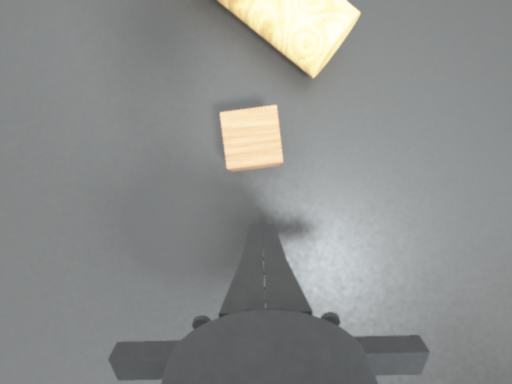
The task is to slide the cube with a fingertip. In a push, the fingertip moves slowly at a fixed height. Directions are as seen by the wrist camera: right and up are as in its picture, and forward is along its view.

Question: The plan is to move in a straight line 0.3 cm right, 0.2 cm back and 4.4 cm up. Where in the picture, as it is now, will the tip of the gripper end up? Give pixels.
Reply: (267, 154)

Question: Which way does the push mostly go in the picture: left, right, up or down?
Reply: up

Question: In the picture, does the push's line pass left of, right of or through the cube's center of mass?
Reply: Right of it

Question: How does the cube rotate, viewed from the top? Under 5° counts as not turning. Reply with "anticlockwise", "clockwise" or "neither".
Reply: anticlockwise
